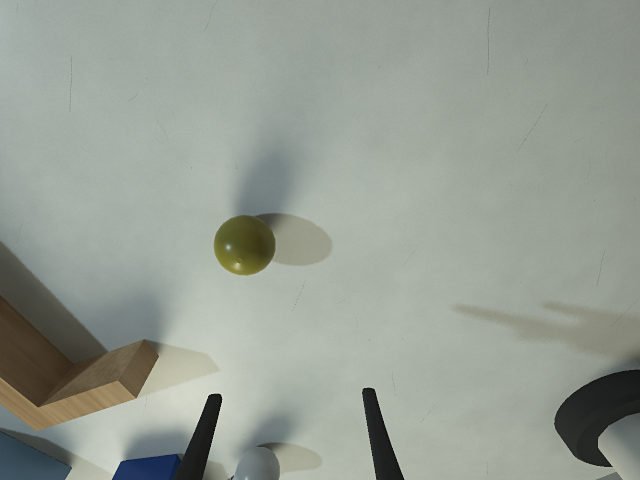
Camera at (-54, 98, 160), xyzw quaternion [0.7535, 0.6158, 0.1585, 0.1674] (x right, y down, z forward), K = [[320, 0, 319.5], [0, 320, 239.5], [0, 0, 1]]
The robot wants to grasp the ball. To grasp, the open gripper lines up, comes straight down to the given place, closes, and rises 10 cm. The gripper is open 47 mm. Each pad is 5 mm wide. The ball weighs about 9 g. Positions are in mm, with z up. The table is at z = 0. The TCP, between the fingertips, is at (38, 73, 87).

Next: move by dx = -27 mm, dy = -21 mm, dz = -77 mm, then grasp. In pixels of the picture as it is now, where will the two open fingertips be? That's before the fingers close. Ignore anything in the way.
(202, 237) and (293, 234)

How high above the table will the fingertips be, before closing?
11 mm

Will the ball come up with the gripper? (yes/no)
yes

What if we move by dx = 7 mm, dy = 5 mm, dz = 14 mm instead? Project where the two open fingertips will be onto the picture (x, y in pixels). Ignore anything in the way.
(232, 451) and (387, 444)

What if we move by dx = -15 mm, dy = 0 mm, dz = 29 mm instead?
(170, 467) and (372, 458)
